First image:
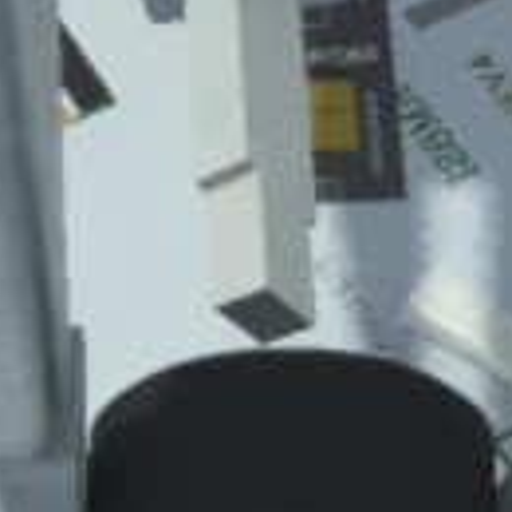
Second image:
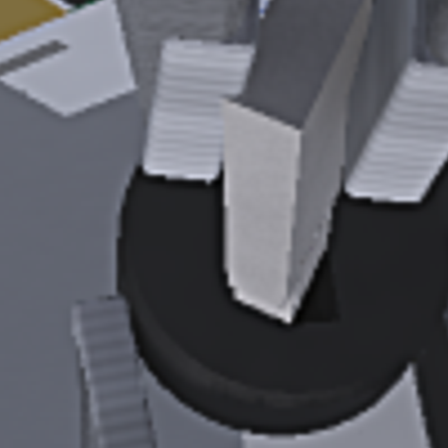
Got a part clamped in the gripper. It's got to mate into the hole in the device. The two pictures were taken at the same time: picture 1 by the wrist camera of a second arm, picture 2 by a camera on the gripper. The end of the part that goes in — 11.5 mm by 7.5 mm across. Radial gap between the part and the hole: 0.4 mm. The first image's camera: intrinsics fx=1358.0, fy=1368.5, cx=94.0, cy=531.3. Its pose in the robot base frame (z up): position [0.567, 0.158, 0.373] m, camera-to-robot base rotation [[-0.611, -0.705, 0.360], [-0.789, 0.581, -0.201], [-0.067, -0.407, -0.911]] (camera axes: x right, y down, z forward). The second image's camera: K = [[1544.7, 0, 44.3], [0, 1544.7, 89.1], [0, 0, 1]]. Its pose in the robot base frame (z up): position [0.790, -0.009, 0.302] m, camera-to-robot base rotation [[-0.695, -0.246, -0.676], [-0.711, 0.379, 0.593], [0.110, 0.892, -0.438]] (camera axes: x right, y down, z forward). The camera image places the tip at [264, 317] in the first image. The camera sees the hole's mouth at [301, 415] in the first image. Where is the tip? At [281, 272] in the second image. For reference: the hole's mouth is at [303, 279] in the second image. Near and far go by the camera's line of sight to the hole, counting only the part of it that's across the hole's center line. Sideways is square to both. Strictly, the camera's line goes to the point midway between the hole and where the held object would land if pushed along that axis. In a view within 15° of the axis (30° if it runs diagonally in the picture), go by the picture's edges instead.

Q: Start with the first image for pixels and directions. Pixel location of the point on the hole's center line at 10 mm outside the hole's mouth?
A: [302, 337]
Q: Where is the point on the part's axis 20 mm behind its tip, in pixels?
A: [254, 172]
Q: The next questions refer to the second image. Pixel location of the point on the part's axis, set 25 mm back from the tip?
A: [286, 211]
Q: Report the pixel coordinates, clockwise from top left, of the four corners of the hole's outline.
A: [267, 239], [326, 234], [340, 320], [279, 325]
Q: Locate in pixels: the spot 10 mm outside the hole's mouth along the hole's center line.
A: [312, 257]
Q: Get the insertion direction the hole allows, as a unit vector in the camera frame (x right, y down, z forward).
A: [0.04, 0.40, 0.92]
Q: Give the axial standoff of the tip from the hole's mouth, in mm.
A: 11.3
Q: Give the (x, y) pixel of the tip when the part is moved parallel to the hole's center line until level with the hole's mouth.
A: [272, 297]
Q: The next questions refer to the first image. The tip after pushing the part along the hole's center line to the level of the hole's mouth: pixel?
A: [261, 406]
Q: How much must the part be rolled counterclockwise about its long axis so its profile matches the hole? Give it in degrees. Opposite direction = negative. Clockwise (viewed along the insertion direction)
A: 32
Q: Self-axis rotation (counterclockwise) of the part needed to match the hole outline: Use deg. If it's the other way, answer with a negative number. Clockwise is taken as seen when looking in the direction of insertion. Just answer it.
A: 32
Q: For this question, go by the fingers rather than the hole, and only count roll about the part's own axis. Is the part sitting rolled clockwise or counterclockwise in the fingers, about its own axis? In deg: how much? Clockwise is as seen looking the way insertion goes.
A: 20° clockwise
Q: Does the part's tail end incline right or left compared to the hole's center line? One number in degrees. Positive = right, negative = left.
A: -5
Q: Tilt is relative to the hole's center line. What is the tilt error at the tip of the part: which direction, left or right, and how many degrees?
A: Right, 5°
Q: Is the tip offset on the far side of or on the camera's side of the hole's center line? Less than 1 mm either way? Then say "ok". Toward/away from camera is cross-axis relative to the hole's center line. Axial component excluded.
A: Camera's side
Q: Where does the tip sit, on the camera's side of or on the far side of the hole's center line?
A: Camera's side
